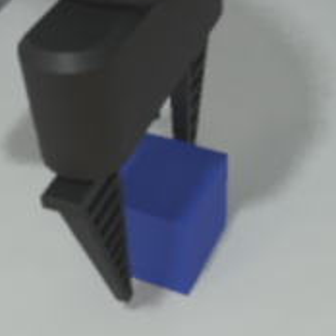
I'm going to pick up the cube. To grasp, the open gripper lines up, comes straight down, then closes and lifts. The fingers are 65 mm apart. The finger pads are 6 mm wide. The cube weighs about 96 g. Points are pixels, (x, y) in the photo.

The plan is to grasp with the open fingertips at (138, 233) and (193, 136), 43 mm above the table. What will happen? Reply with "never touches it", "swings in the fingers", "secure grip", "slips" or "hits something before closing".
secure grip
